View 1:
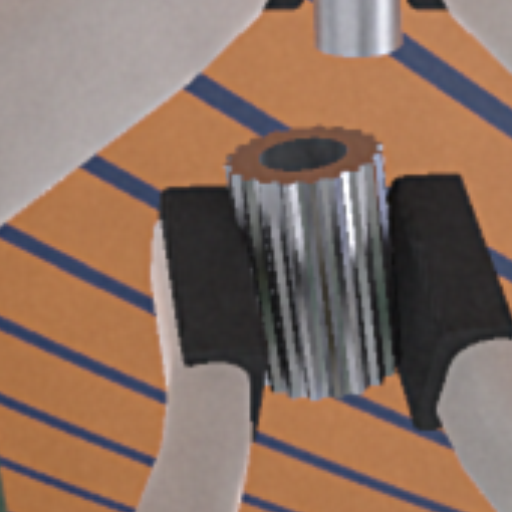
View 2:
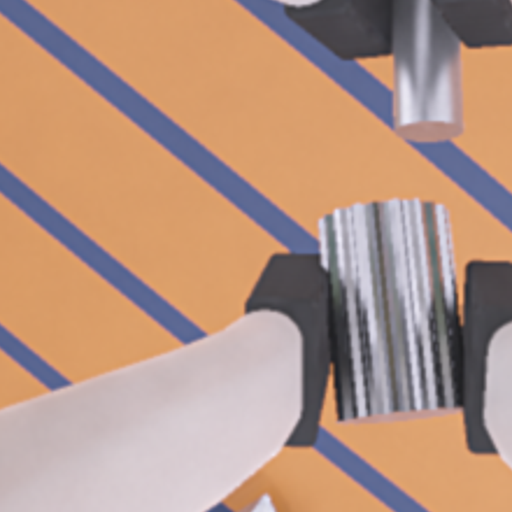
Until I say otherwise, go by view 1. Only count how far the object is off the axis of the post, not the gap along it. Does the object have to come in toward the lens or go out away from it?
out

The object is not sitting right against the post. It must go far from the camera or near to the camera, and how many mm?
Far from the camera, by 1.6 mm.

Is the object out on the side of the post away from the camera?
No

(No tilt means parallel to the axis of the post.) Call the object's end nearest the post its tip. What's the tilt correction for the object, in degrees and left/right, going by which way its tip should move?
5° right

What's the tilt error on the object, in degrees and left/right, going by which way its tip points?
5° left

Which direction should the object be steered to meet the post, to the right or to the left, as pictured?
It should be steered to the right.
